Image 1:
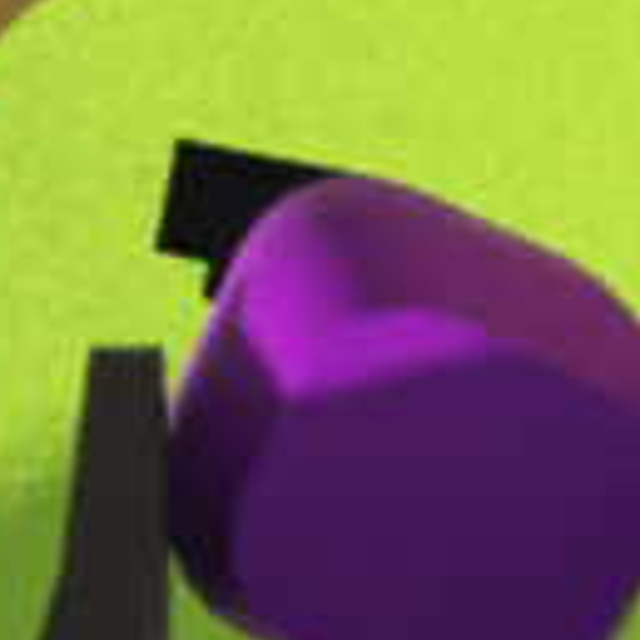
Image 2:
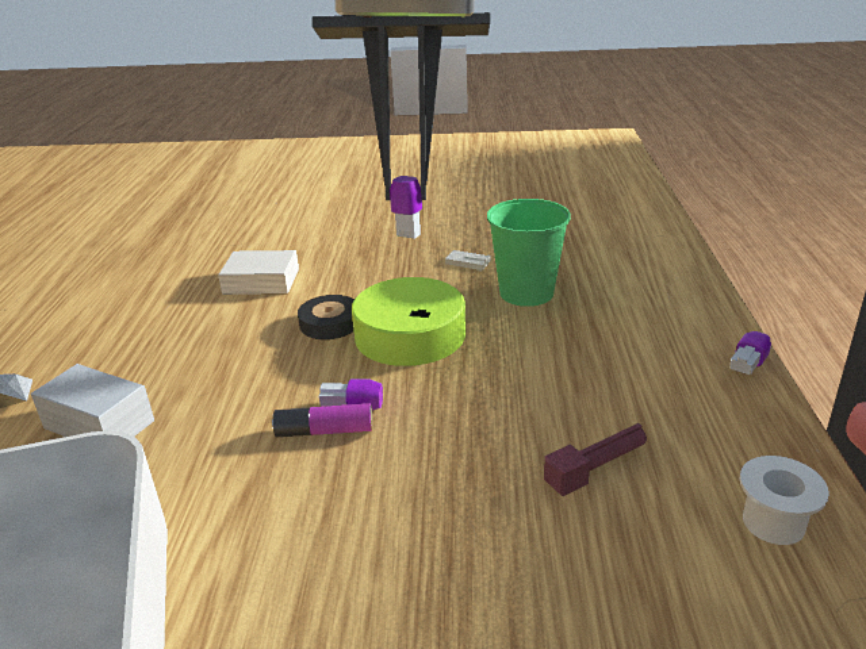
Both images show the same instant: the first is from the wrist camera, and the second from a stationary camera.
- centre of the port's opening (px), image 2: (419, 314)
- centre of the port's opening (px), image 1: (264, 214)
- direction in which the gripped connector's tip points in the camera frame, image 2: [0.04, 0.88, 0.47]
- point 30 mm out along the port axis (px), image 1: (275, 264)

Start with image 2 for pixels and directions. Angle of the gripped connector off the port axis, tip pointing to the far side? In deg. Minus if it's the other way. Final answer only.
-3

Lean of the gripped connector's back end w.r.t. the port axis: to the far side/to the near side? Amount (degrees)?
far side, 3°

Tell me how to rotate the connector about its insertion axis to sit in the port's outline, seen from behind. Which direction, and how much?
Counterclockwise, 13 degrees
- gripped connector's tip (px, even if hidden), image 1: (378, 330)
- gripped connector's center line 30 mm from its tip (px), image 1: (442, 497)
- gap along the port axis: 51 mm
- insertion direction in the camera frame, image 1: [-0.05, -0.01, 1.00]

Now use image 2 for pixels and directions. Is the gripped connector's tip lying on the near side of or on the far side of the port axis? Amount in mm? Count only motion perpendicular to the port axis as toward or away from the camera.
far side, 1 mm

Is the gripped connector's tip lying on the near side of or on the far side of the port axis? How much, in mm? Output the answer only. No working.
far side, 1 mm
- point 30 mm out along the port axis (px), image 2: (417, 269)
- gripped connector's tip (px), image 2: (408, 235)
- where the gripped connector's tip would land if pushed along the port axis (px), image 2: (413, 313)
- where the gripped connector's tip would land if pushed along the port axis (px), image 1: (327, 225)
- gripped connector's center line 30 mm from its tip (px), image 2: (405, 184)

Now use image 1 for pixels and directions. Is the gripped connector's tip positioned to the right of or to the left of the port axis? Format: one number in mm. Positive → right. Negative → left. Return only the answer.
4

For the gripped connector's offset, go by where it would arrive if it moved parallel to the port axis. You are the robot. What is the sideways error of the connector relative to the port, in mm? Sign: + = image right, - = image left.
+4 mm
